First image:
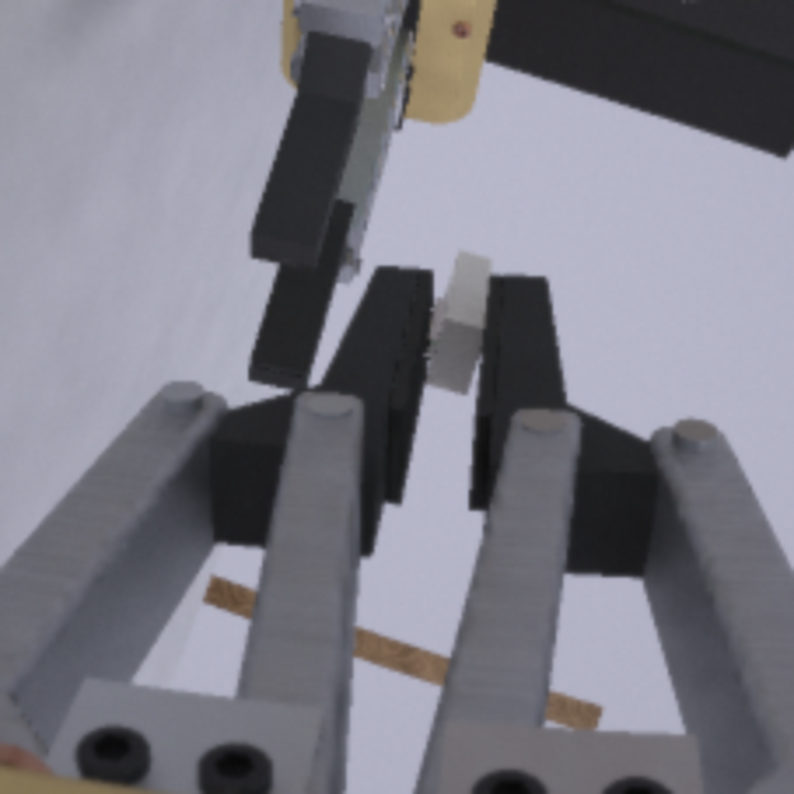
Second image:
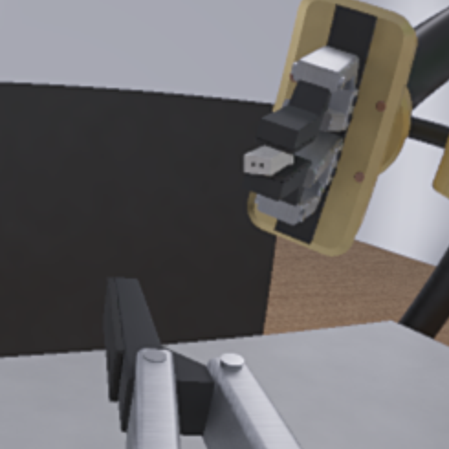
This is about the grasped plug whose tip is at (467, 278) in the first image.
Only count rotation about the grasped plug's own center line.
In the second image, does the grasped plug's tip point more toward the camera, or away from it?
Toward

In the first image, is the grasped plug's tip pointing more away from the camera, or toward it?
Away

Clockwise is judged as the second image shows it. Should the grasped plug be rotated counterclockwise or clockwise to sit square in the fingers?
Clockwise
